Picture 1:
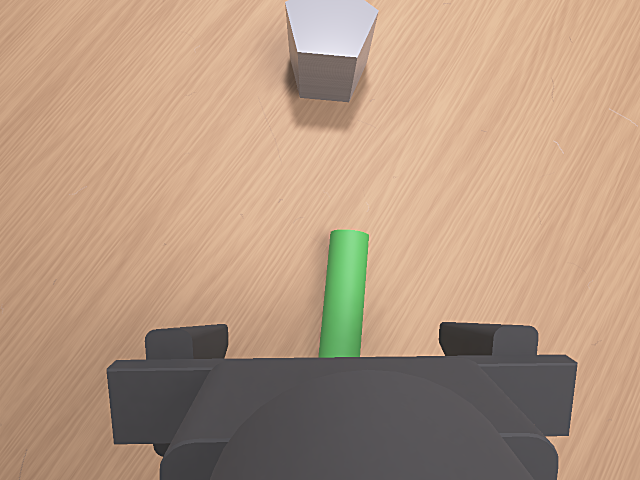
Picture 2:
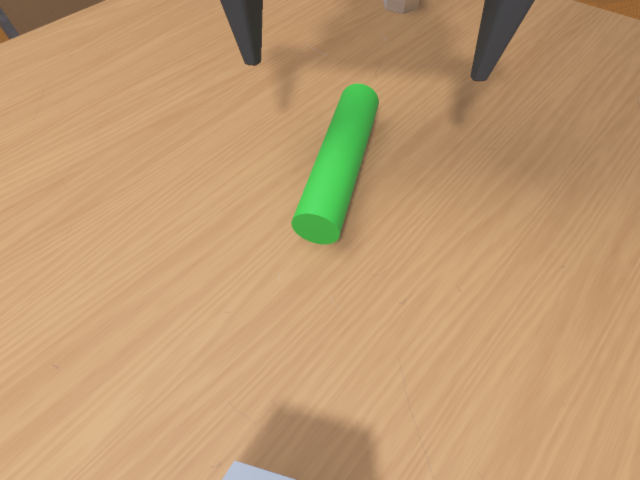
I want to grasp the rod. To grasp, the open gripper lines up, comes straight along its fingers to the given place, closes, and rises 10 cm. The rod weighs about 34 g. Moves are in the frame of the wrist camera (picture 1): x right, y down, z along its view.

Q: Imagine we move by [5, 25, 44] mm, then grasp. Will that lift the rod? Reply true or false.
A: true
